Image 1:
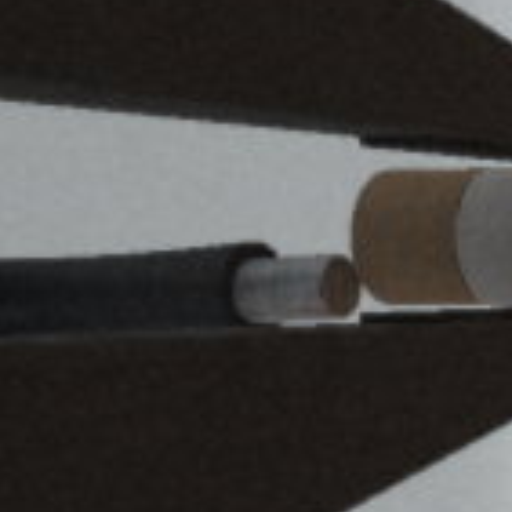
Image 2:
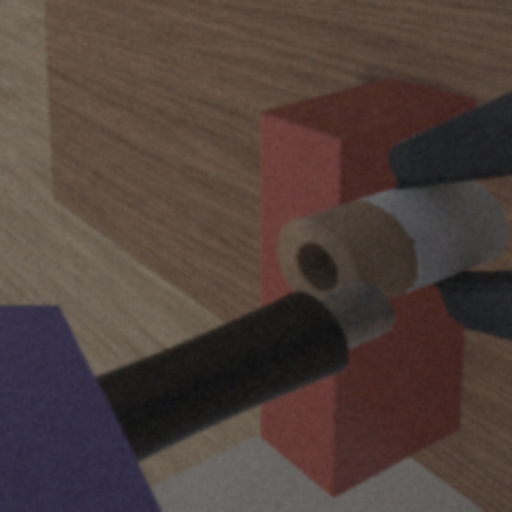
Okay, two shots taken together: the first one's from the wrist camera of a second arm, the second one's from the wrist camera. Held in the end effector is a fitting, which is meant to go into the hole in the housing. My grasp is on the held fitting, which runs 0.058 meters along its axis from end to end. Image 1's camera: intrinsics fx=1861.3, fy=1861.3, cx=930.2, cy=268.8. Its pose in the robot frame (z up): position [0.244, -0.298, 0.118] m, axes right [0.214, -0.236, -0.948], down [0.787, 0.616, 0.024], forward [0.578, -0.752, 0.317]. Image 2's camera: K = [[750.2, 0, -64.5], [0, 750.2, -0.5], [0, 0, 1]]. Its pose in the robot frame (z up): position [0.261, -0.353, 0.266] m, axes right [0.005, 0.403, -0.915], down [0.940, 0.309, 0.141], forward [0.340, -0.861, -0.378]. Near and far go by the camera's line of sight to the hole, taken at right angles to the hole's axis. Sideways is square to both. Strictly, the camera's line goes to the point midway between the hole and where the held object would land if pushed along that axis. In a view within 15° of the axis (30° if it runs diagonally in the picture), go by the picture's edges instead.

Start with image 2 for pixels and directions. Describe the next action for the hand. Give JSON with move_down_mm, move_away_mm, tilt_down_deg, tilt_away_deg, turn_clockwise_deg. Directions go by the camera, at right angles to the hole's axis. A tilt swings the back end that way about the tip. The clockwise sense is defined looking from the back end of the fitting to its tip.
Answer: {"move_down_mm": -5.0, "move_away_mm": 4.8, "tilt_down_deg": -2, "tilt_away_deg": -3, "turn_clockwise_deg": 0}
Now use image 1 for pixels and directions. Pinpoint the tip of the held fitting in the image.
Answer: (341, 286)
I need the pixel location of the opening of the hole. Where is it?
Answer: (391, 237)
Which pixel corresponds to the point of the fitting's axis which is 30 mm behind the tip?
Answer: (30, 302)
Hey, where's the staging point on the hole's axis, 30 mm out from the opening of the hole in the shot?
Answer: (78, 239)
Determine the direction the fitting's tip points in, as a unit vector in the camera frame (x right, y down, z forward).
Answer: [0.94, -0.04, -0.35]
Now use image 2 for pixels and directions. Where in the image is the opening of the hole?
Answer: (315, 267)
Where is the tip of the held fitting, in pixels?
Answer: (372, 306)
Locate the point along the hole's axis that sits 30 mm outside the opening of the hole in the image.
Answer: (78, 348)
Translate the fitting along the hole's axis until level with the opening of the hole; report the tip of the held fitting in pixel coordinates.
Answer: (374, 305)
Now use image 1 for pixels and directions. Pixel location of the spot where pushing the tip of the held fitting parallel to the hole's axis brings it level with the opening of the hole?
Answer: (344, 286)
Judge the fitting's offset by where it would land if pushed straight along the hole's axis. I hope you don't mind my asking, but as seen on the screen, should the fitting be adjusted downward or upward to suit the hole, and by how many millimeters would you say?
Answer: Upward, 4 mm
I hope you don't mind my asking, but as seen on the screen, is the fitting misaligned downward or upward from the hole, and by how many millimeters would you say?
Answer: Downward, 4 mm
